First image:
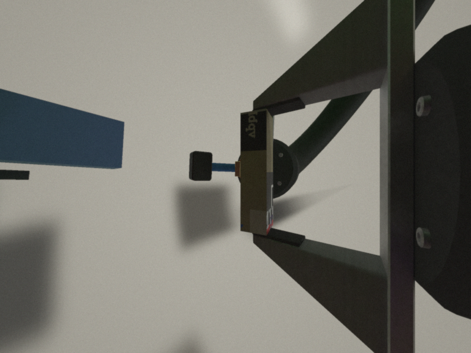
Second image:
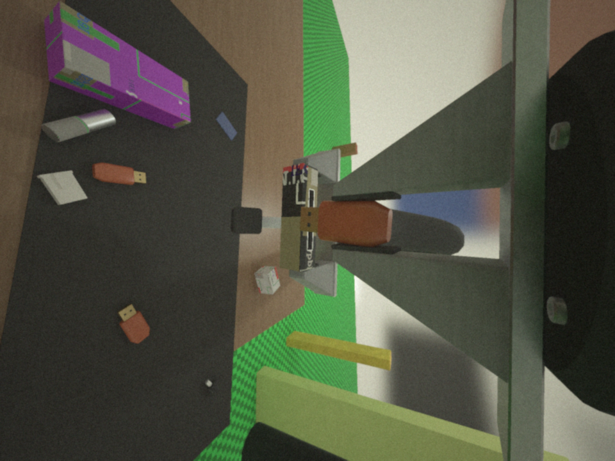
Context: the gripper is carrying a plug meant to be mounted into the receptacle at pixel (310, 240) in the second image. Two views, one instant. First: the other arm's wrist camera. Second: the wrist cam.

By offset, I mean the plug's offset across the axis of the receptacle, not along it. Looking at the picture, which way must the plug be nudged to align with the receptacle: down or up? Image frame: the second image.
Down
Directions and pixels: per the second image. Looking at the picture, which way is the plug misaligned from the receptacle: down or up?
Up
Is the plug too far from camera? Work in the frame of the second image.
No
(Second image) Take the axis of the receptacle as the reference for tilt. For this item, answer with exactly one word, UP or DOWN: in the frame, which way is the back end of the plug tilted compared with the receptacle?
DOWN
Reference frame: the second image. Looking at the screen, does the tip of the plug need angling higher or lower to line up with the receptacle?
Lower
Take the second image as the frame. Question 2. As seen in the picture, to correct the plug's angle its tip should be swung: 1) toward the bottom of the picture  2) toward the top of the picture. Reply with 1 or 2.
1
